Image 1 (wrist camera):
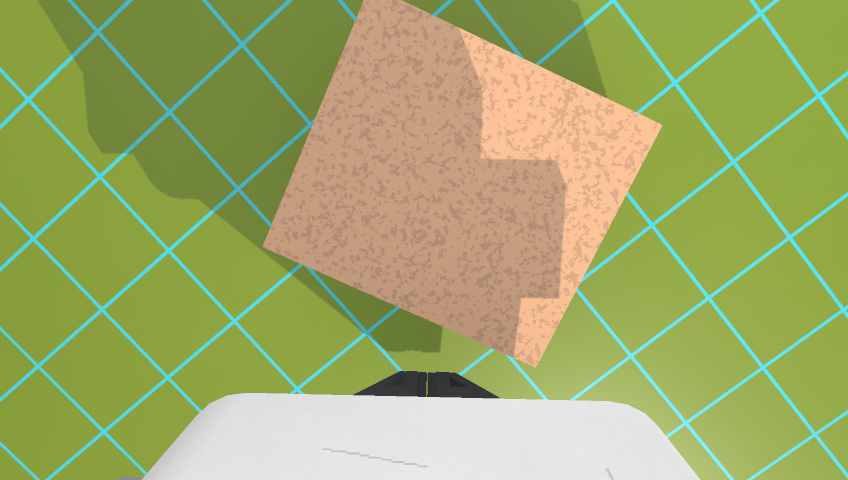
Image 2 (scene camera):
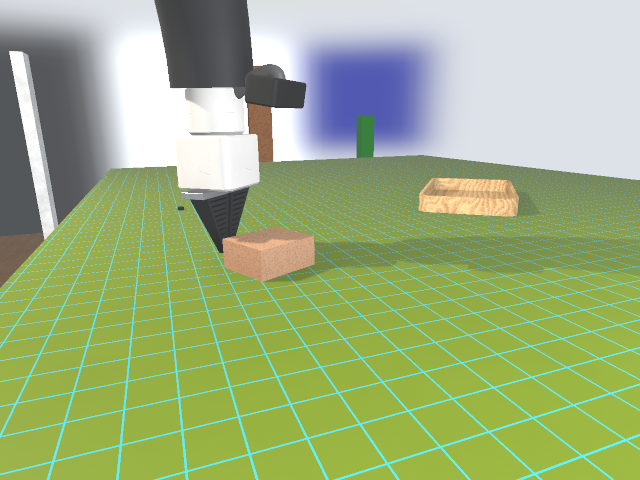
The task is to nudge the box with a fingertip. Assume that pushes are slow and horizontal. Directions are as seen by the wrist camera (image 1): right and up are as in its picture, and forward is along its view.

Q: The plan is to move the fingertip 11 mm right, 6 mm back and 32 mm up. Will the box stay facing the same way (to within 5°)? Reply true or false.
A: false

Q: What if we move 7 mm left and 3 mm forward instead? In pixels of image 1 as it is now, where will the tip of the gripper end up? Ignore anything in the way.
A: (401, 379)
